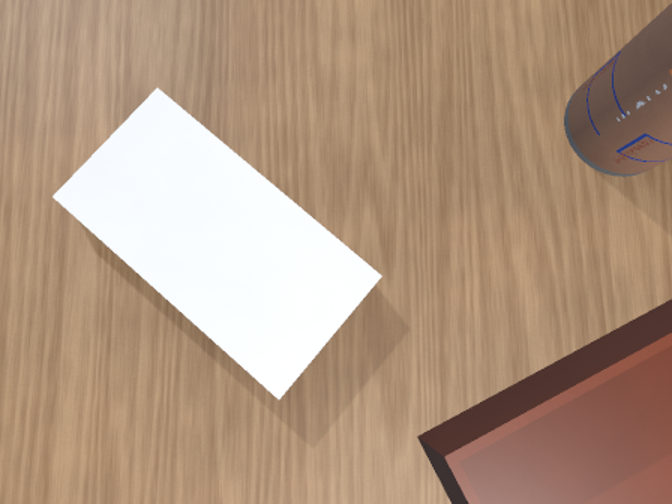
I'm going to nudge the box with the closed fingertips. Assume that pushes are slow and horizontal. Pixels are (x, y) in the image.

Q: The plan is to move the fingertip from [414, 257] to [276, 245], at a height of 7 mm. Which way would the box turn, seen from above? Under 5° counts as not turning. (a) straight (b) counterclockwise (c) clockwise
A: c
